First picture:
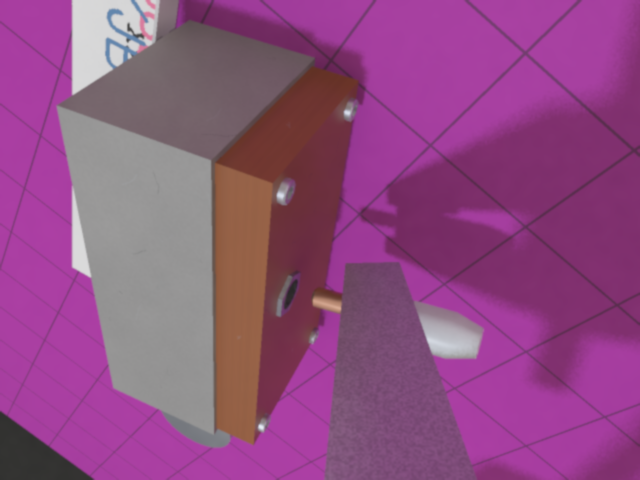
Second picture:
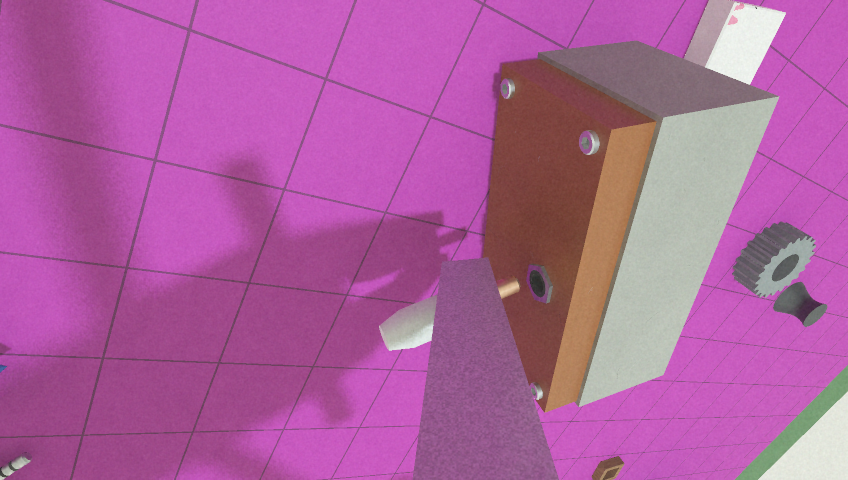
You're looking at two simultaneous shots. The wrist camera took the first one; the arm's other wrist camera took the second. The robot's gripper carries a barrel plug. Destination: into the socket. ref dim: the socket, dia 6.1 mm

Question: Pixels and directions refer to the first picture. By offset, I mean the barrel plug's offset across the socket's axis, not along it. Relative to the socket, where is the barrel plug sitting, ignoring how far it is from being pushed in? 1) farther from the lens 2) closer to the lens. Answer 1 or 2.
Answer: 1

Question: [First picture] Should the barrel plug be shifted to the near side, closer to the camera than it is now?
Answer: Yes

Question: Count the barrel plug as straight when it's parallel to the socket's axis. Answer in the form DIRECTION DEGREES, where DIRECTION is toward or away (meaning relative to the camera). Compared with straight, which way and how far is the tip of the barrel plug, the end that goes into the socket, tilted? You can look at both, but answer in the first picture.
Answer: away 7.2

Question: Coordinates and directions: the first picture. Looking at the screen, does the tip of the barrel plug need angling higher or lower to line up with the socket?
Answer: Higher

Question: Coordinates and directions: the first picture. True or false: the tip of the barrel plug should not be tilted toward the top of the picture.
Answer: False
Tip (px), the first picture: (314, 295)
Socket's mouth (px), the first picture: (290, 294)
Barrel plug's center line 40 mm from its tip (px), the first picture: (463, 338)
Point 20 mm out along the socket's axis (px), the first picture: (361, 322)
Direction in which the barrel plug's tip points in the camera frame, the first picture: [-0.92, -0.23, 0.33]
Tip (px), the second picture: (516, 282)
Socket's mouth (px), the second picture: (537, 283)
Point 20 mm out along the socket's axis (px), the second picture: (479, 300)
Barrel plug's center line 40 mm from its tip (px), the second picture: (396, 332)
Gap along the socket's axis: 6 mm
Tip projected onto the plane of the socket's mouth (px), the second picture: (532, 278)
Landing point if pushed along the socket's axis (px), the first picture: (294, 288)

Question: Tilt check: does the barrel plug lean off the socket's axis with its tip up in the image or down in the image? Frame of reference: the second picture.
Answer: Up

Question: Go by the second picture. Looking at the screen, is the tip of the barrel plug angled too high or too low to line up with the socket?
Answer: Too high
